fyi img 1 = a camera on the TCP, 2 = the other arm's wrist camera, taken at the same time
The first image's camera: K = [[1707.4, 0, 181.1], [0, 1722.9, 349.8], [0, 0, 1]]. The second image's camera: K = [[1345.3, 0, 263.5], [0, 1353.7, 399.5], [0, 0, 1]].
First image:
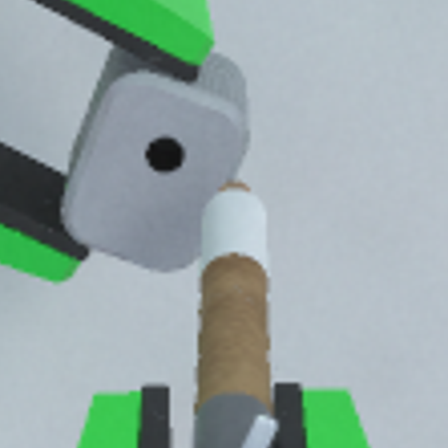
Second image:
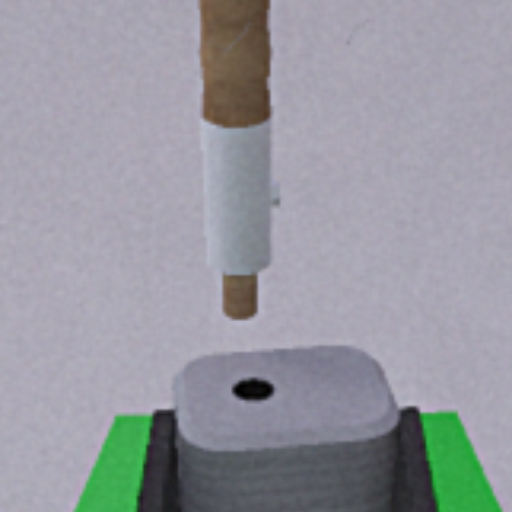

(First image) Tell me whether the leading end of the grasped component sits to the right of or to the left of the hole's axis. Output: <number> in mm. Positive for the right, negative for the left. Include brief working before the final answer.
Tip at (234, 195), hole at (165, 155)
Gap along the axis ≈ 4.7 mm
Pushed straight in, it lands at (233, 178)
Its miss has a component of 68.8 px to the right
Scale that way ≈ 8.66 px/mm
Offset = 68.8 / 8.66 = 7.9 mm
Answer: +7.9
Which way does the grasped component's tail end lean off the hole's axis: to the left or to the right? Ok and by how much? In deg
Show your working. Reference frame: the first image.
Tip at (234, 195)
50 mm back along its center line: (233, 422)
If it were straight, that would be at (243, 429)
The difference has a component of 10.4 px to the left
At about 11.4 px/mm, that's 10.4 / 11.4 = 0.9 mm
Its tail end leans asin(0.9 / 50) = 1° that way, so its tip points to the right
Answer: 1 deg left
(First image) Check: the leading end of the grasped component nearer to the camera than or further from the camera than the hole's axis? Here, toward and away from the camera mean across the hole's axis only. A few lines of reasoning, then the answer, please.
The first image: tip at (234, 195), hole at (165, 155)
The second image: tip at (240, 311), hole at (253, 389)
Let g be the gap along the axis, d the offset away from the first image's camera, and s the offset to the right in the first image
s ≈ 7.9 mm
In the first image it looks 4.1 mm out along the axis: 0.38 g + 0.92 d - 0.05 s = 4.1
In the second image it looks 8.5 mm out along the axis: 0.83 g + 0.27 d + 0.48 s = 8.5
Solving: g = 4.7 mm, d = 2.9 mm
Answer: Further
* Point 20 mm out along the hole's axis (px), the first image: (161, 229)
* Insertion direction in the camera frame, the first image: [0.01, -0.49, 0.87]
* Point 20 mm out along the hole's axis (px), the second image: (251, 217)
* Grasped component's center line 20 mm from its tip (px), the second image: (237, 139)
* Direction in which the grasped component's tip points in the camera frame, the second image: [0.01, 0.82, 0.58]
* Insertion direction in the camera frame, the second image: [0.00, 0.83, 0.56]
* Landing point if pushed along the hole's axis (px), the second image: (241, 348)
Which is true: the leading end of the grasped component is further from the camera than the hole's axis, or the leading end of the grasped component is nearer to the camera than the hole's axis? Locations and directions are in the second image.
Further
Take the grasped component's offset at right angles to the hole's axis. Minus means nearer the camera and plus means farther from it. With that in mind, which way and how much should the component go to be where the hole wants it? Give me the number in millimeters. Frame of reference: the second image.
-8.4 mm
